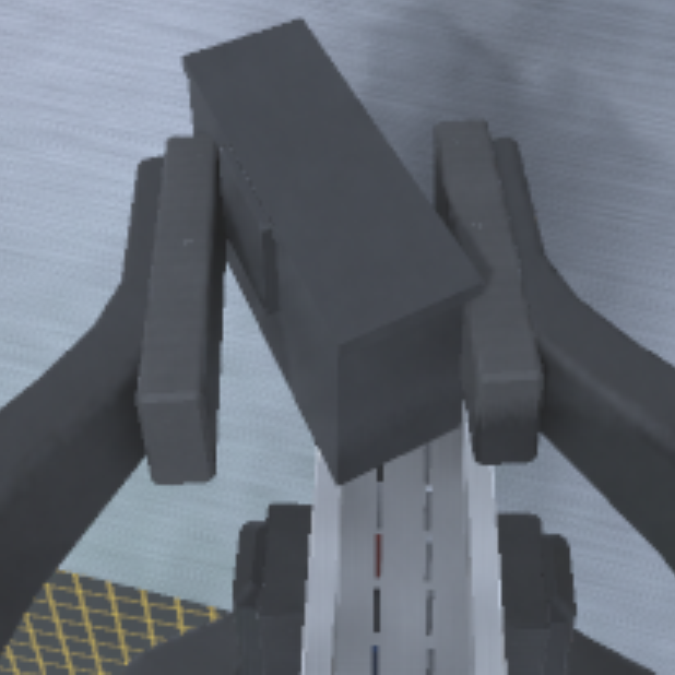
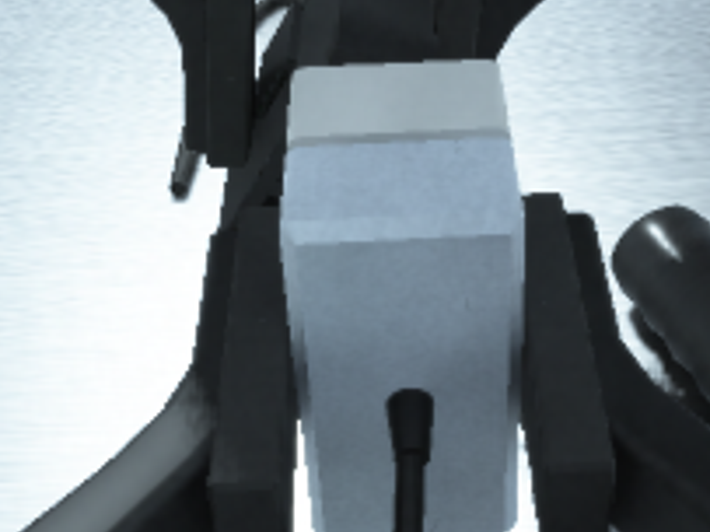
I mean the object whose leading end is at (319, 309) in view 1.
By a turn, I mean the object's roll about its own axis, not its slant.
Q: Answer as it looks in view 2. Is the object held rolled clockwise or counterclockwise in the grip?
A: clockwise
